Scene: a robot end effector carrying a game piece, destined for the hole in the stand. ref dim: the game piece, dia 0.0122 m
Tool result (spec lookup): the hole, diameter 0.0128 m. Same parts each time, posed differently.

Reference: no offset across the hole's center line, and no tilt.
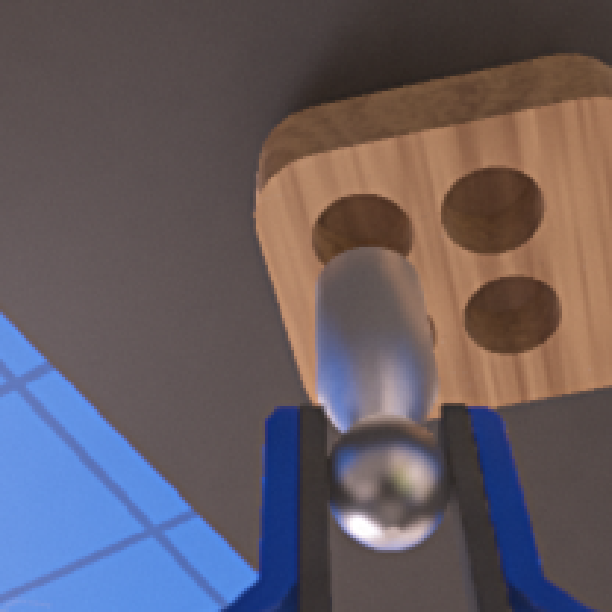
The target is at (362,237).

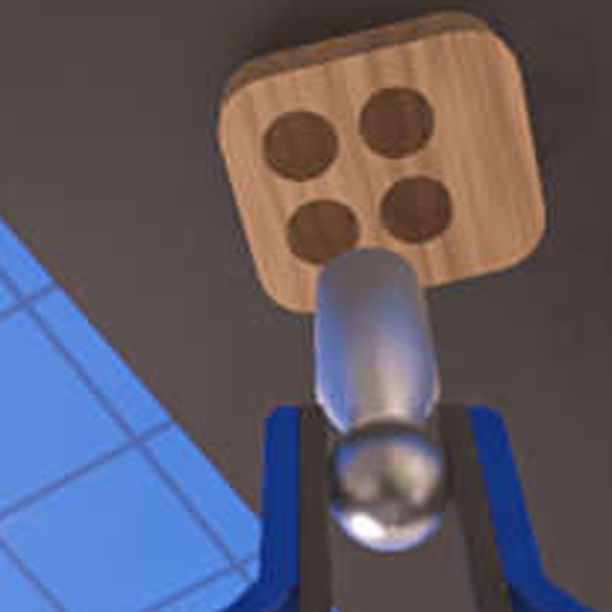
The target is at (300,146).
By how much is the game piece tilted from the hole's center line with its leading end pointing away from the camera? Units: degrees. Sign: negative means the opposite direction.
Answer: -6

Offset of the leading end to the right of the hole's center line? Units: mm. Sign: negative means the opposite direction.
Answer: +6.0

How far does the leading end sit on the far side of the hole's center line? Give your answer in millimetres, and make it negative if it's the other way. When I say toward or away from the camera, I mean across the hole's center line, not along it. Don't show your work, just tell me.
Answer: -1.4

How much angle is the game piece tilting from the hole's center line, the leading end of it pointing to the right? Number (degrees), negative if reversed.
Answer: +3
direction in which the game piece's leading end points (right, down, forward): [0.00, -0.41, 0.91]

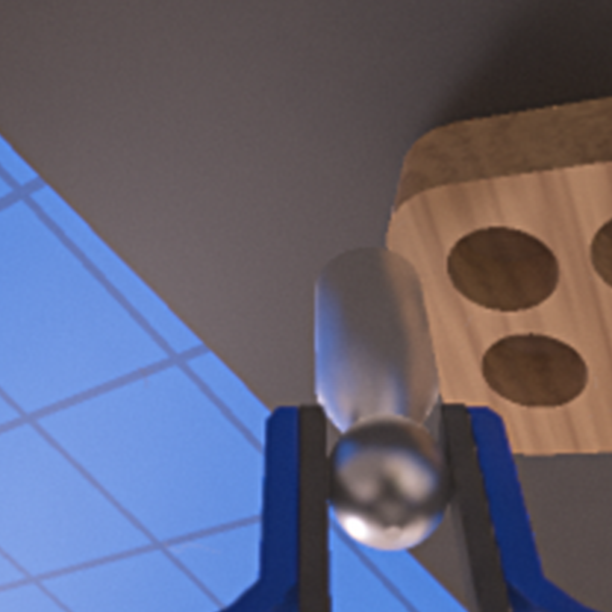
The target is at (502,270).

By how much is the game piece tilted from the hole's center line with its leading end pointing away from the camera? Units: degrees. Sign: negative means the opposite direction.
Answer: +7

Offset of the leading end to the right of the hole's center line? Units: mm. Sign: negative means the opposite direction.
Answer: -14.7

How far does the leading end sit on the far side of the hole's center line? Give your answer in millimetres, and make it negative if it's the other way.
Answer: +1.6

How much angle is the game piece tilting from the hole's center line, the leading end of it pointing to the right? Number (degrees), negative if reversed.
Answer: -13
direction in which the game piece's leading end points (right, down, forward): [0.00, -0.41, 0.91]

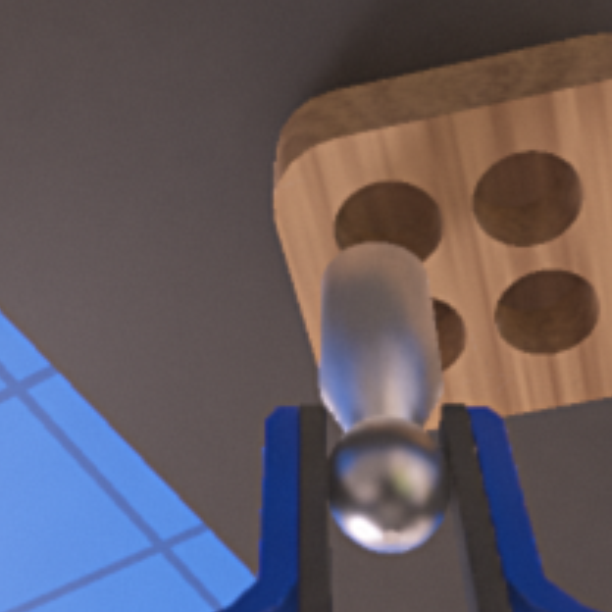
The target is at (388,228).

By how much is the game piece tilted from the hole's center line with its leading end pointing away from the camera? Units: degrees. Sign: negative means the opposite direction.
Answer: -3

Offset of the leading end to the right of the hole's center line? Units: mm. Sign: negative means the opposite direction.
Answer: -2.4

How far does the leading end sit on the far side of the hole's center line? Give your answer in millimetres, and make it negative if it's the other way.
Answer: +4.1

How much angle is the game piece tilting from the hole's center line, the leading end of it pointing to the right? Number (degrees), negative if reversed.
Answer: +2
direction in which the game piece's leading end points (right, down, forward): [0.03, -0.44, 0.90]

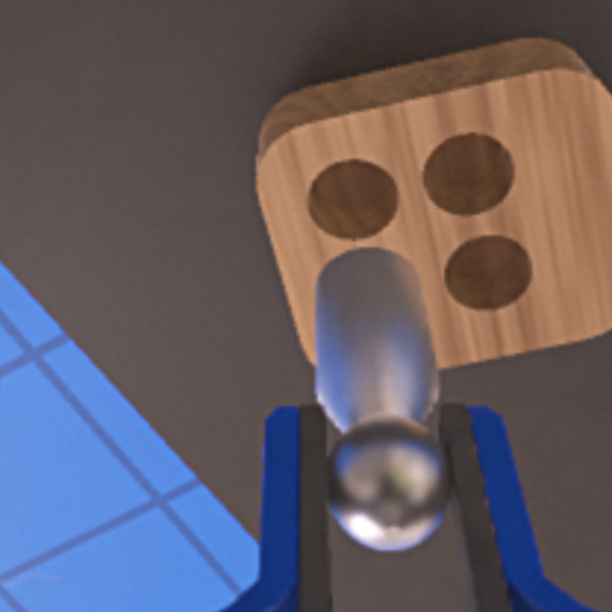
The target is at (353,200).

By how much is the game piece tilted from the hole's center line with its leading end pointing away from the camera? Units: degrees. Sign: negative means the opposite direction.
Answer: -3

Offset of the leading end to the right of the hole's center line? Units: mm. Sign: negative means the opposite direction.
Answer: +0.3

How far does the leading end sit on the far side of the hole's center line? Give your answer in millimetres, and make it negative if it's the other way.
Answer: -1.9

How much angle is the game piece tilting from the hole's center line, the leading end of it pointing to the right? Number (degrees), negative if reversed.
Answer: +1
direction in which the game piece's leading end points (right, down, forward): [0.00, -0.41, 0.91]

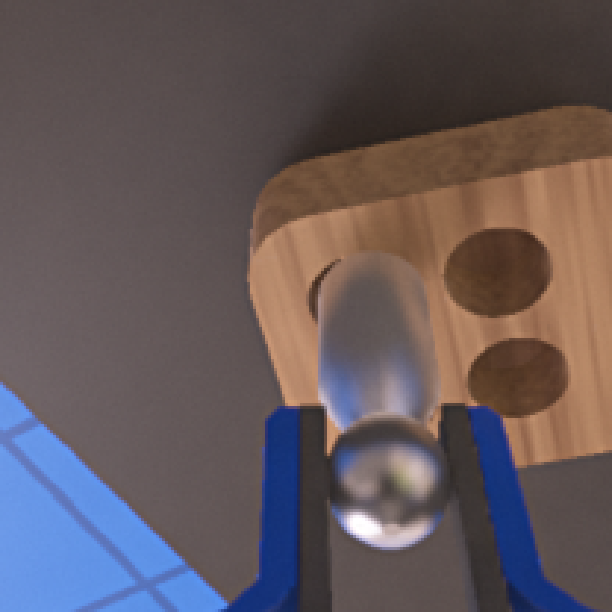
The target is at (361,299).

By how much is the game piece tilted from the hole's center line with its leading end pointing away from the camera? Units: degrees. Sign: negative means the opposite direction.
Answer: +2

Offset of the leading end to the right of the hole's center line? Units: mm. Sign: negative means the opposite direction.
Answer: +1.2

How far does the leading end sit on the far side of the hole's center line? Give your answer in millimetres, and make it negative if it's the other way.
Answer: -2.8

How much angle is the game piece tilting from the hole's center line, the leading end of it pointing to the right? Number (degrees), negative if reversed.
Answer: +1
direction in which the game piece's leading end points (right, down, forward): [0.02, -0.37, 0.93]

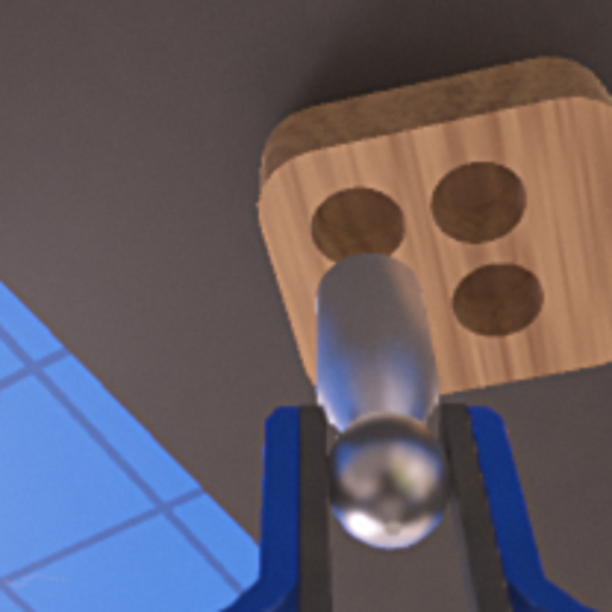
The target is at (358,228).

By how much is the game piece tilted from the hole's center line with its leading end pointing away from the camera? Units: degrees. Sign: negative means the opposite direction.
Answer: +3

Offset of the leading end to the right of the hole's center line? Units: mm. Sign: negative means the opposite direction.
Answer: +0.5

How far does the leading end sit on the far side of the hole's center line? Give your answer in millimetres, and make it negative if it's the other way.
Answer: -3.0
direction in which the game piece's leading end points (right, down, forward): [0.01, -0.36, 0.93]

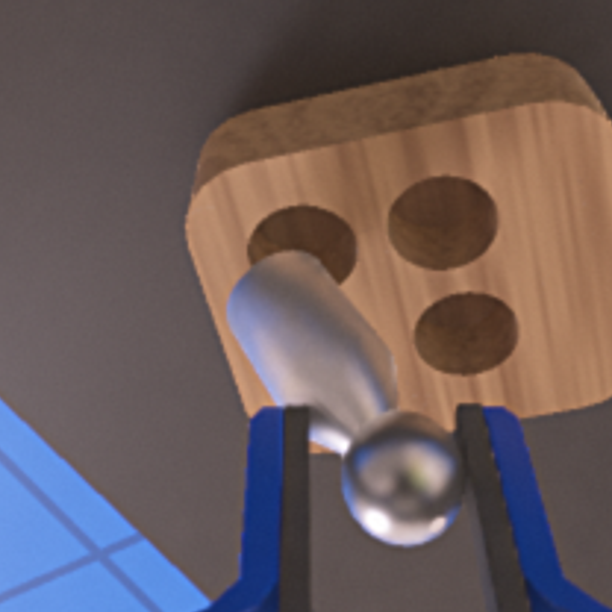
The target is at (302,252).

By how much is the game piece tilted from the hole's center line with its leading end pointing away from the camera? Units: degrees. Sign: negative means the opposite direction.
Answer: -2

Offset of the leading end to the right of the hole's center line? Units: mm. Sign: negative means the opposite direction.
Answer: -3.0

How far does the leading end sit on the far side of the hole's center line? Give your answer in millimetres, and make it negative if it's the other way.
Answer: +2.6

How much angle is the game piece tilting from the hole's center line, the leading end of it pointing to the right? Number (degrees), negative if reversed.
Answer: -26
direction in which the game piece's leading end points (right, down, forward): [-0.44, -0.40, 0.80]
